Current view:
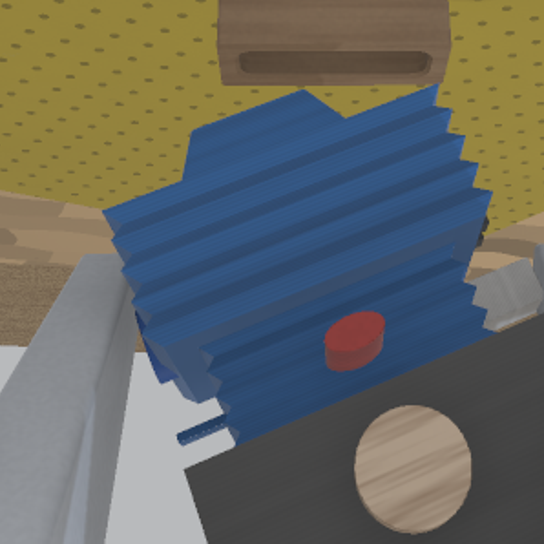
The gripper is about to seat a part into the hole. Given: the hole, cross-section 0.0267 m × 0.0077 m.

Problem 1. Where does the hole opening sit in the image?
(333, 65)

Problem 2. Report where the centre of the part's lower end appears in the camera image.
(249, 114)

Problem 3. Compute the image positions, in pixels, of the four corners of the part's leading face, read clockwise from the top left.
(190, 130), (305, 87), (306, 99), (193, 141)

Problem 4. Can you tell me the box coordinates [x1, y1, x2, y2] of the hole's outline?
[237, 52, 430, 77]

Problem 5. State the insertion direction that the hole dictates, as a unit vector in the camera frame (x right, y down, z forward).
[-0.03, -0.88, 0.48]

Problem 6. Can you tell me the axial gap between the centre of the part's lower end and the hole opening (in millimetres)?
9.3

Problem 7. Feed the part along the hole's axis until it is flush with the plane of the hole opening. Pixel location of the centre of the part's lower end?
(251, 52)

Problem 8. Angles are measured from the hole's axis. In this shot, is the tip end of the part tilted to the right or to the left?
It's tilted to the left.

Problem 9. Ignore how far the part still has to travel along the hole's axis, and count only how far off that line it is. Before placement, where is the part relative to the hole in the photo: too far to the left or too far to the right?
It's too far to the left.

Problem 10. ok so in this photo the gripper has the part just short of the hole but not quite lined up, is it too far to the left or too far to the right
too far to the left

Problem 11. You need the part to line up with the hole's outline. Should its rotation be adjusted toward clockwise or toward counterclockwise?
It should be adjusted toward clockwise.

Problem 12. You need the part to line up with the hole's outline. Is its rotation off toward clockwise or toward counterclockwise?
It's off toward counterclockwise.

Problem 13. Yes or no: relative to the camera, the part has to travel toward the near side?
No

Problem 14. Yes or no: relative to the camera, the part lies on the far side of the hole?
No

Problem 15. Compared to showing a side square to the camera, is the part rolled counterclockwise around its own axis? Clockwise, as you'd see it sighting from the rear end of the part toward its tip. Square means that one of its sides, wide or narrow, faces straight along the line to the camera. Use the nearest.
no

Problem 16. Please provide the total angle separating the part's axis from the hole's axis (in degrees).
21
